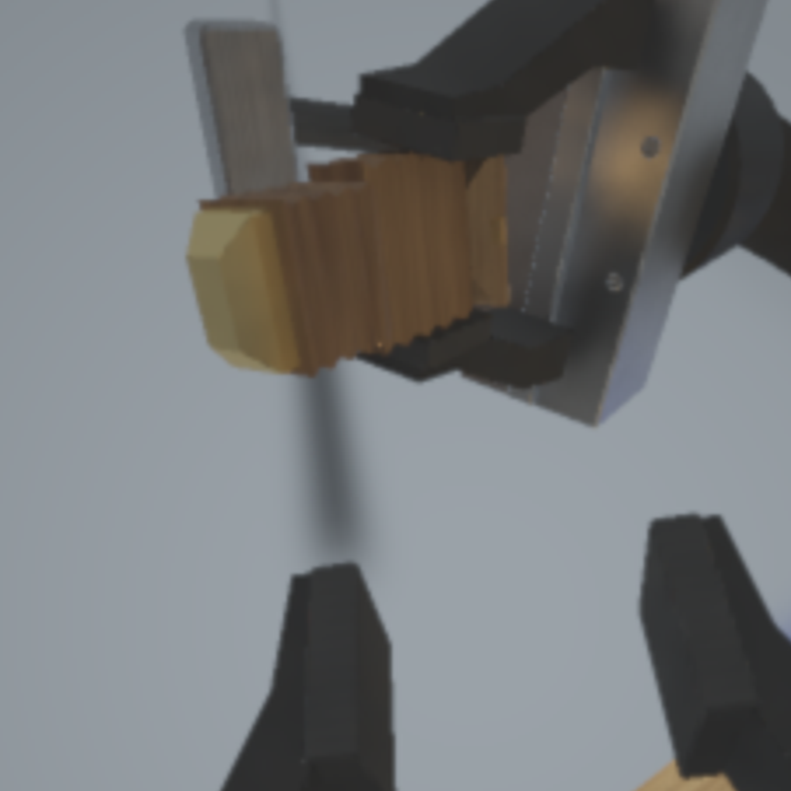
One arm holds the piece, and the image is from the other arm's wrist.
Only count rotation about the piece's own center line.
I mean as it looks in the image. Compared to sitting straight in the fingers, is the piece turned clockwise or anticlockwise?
anticlockwise
